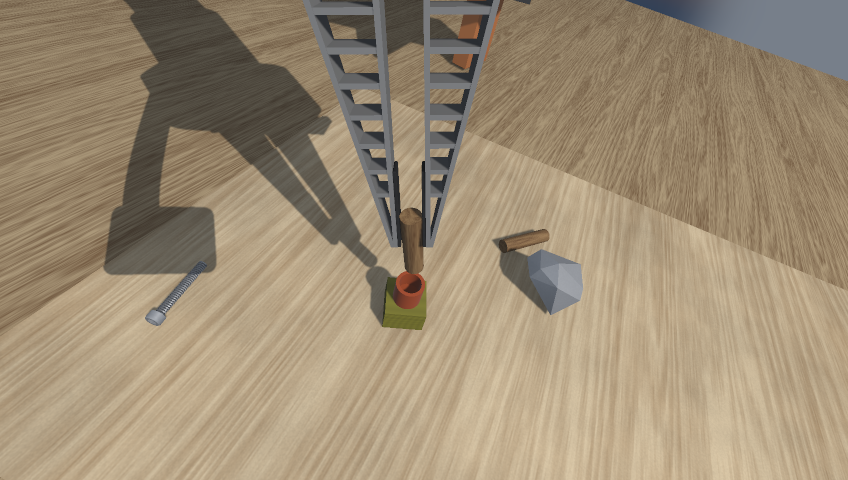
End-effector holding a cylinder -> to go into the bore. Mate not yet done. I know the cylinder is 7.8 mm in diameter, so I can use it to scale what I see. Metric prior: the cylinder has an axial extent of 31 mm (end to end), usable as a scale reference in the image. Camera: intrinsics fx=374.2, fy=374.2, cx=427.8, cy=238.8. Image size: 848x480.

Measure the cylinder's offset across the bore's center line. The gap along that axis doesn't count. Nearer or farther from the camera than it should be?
farther
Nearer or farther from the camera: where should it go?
nearer
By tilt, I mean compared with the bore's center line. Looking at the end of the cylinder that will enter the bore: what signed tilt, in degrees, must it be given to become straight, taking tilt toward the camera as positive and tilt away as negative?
3°
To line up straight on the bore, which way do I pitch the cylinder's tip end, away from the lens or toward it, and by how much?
Toward the lens, 3°
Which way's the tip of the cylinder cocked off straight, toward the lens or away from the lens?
Away
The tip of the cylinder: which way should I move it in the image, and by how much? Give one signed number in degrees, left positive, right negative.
11°
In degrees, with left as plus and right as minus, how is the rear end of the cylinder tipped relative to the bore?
+11°
